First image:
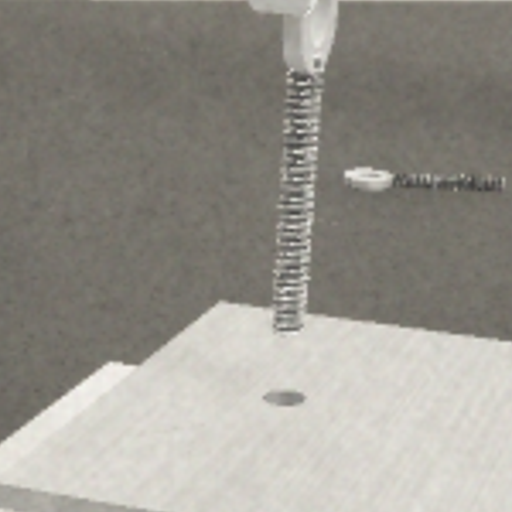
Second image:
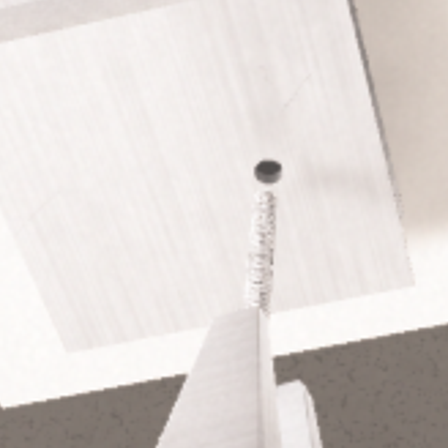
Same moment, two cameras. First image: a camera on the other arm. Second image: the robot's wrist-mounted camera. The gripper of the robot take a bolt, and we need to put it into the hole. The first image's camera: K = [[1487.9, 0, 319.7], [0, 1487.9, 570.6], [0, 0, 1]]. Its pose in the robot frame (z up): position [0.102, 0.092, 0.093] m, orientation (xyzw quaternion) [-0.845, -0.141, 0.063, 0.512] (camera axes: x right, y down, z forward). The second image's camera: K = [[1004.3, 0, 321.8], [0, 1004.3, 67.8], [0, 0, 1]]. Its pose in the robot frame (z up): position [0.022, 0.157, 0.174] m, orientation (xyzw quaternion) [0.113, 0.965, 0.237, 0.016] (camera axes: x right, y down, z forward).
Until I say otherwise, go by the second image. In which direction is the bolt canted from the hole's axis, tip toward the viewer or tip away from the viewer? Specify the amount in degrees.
toward, 2 deg
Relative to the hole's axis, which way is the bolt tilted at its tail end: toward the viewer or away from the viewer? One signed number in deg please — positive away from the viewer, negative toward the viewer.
+2
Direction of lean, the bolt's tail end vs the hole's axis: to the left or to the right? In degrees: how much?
left, 1 deg
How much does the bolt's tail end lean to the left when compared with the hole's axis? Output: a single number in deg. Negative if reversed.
+1
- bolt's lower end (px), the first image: (287, 331)
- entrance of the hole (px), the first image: (284, 397)
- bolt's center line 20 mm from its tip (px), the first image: (299, 156)
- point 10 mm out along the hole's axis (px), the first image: (287, 316)
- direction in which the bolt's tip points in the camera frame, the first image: [-0.08, 0.89, 0.45]
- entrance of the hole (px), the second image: (268, 171)
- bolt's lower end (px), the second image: (265, 198)
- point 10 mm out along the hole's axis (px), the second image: (267, 205)
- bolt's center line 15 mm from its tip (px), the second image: (260, 257)
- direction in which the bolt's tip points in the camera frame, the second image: [0.00, -0.49, 0.87]
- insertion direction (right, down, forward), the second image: [-0.02, -0.46, 0.89]
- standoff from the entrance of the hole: 8.3 mm
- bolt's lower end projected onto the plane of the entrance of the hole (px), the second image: (267, 170)
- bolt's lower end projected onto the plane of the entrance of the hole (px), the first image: (285, 398)
